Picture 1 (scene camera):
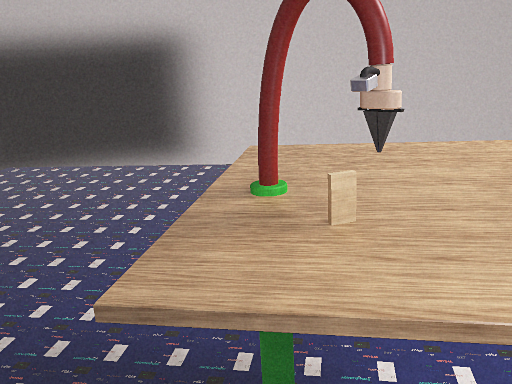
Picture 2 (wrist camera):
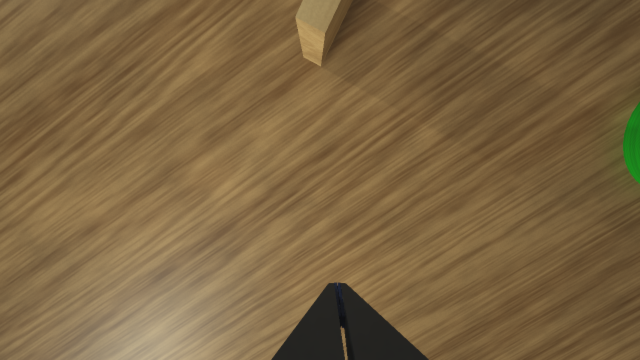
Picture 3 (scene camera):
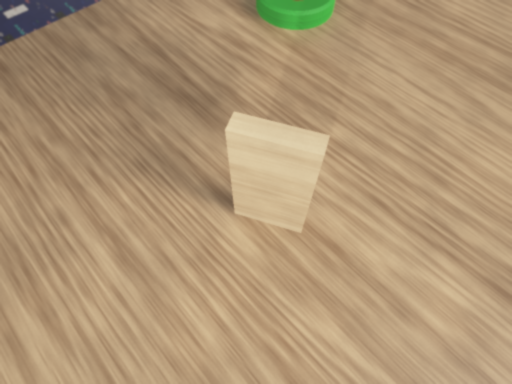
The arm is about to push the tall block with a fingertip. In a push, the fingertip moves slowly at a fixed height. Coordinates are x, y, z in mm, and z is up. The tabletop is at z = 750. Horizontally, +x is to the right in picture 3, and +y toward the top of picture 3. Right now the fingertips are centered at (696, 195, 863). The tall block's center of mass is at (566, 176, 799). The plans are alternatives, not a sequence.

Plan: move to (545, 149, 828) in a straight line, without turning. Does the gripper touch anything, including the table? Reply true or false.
true

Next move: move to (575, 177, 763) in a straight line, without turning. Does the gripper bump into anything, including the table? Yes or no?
Yes

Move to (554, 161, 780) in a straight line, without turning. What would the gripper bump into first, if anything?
The tall block
